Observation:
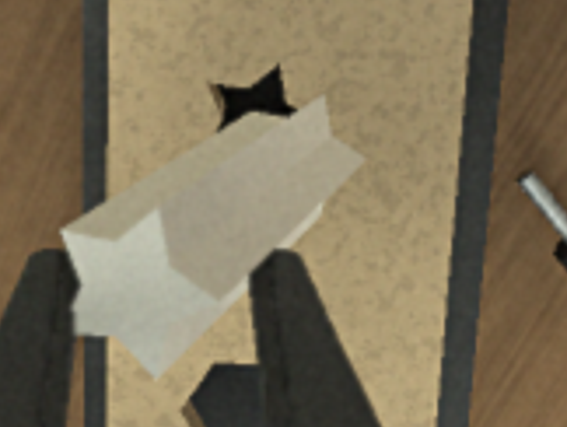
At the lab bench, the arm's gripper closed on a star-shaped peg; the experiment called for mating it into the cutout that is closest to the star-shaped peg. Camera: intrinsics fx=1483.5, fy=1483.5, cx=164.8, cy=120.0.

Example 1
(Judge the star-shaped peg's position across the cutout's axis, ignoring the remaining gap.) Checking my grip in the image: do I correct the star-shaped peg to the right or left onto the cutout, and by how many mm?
Left, 7.7 mm
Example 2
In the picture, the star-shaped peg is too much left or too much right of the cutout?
Too much right
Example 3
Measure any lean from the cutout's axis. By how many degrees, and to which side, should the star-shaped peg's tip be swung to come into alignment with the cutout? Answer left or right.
14 degrees, left
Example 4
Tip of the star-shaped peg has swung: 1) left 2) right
2
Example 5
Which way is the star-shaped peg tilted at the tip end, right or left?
Right
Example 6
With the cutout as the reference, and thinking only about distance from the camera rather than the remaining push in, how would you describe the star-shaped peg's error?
Closer to the camera than the target
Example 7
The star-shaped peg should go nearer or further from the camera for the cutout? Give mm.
Further, 1.9 mm.
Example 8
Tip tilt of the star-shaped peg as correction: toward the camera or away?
As correction, the tip should be tilted 7° toward the camera.
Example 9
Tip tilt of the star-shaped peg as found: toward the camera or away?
As found, the tip is tilted 7° away from the camera.
